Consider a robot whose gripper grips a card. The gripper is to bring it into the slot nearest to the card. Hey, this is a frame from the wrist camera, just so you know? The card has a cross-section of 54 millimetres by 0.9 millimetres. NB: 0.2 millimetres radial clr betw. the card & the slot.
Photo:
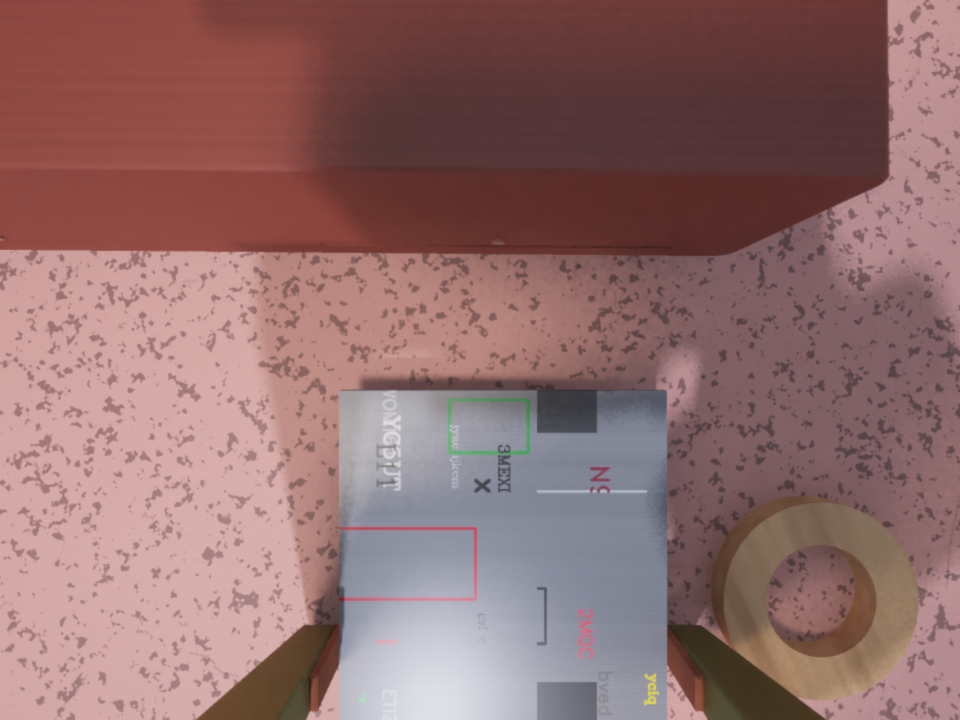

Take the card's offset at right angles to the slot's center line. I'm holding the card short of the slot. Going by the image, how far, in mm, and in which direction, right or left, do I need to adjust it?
1.0 mm, left

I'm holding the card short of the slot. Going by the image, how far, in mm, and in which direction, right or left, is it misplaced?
1.0 mm, right

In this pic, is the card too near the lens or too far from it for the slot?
Too far
